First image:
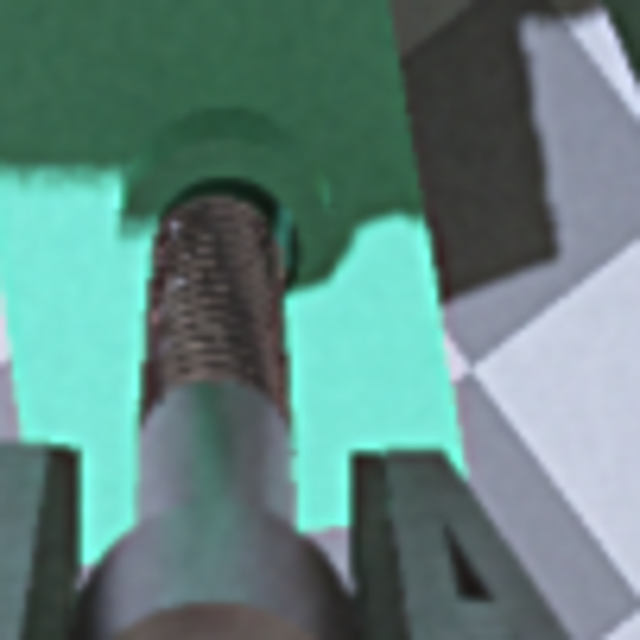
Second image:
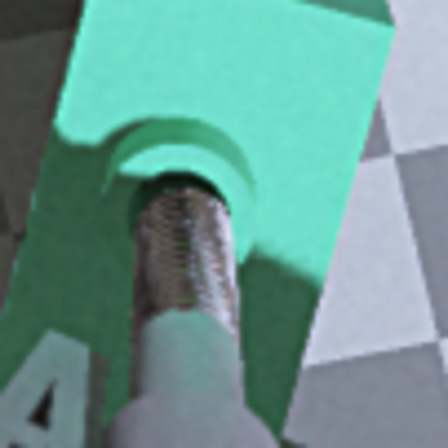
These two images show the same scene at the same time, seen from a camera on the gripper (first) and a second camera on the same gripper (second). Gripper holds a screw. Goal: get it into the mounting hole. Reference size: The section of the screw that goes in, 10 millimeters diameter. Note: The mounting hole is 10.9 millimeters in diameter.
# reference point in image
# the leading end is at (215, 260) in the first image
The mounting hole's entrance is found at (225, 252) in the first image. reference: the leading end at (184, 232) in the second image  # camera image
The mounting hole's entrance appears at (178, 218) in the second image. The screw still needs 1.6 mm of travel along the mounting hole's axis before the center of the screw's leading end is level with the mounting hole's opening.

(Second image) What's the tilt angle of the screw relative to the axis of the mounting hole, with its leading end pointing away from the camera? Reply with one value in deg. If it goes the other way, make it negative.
+3

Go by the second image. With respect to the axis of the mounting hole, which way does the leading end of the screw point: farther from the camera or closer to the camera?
Farther
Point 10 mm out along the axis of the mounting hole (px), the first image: (227, 322)
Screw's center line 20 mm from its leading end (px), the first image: (215, 433)
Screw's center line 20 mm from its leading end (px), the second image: (185, 347)
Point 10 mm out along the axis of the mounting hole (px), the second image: (175, 275)
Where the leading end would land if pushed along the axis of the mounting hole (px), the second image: (184, 223)
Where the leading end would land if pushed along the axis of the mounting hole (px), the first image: (215, 249)
